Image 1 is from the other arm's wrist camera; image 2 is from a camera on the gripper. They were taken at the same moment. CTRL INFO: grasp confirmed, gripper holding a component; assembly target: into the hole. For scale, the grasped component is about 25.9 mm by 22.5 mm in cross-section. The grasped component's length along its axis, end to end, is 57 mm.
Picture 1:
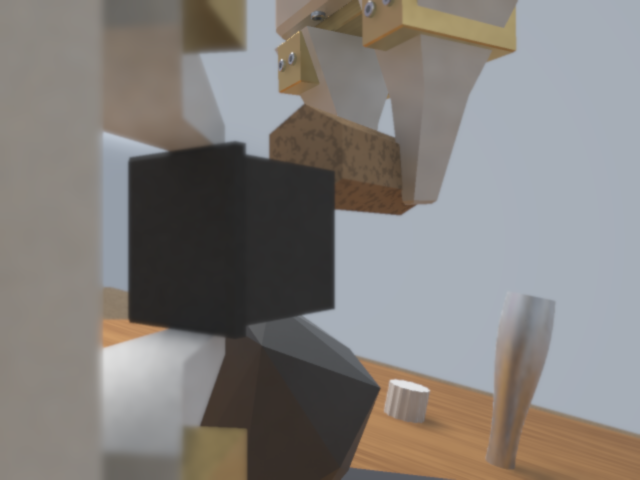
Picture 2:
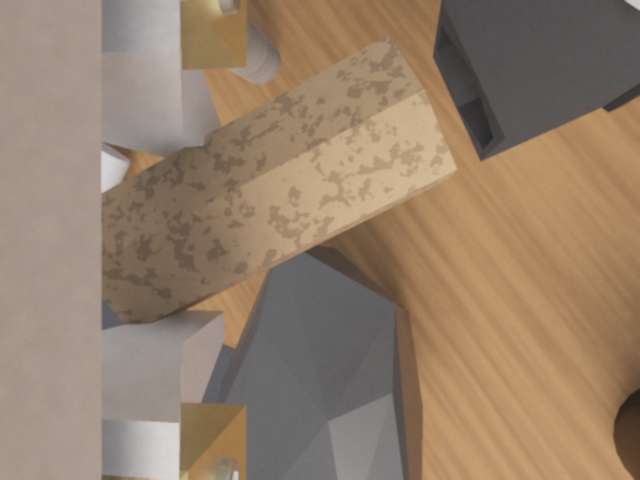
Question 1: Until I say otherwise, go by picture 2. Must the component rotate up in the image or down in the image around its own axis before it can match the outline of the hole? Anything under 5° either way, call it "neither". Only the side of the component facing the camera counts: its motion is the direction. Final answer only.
neither
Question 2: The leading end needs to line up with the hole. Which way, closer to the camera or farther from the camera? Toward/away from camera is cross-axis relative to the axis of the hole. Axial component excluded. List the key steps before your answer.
Picture 2: leading end at [421, 111], hole at [463, 91]
Picture 1: leading end at [304, 155], hole at [288, 239]
Let g be the gap along the axis, d the offset away from picture 2's camera, and s the offset downward in picture 2
s ≈ 0.0 mm
In picture 2 it looks 7.0 mm out along the axis: 0.98 g + 0.19 d = 7.0
In picture 1 it looks -21.2 mm across the axis (down is positive): 0.98 d + 0.19 s = -21.2
Solving: g = 11.3 mm, d = -21.6 mm
=> Farther
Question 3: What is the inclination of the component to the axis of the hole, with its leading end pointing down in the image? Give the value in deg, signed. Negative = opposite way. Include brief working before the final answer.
Leading end at [421, 111]
50 mm back along its center line: [157, 249]
If it were straight, that would be at [152, 238]
The difference has a component of 12.3 px down in the image
At about 5.82 px/mm, that's 12.3 / 5.82 = 2.1 mm
Its rear end leans asin(2.1 / 50) = 2° that way, so its leading end points up in the image
=> -2
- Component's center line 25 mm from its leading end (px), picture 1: [353, 166]
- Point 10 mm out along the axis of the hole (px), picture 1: [314, 239]
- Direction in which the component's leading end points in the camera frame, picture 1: [-0.55, 0.00, -0.83]
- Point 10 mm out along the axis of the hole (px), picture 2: [416, 113]
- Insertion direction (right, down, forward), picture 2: [0.90, -0.40, -0.15]
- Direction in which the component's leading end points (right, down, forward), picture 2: [0.89, -0.44, -0.15]
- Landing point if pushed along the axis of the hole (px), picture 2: [489, 79]
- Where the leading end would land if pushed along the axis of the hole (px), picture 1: [274, 148]
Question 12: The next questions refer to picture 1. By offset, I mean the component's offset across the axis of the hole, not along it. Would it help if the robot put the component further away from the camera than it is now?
No
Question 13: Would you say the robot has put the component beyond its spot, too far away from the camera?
Yes
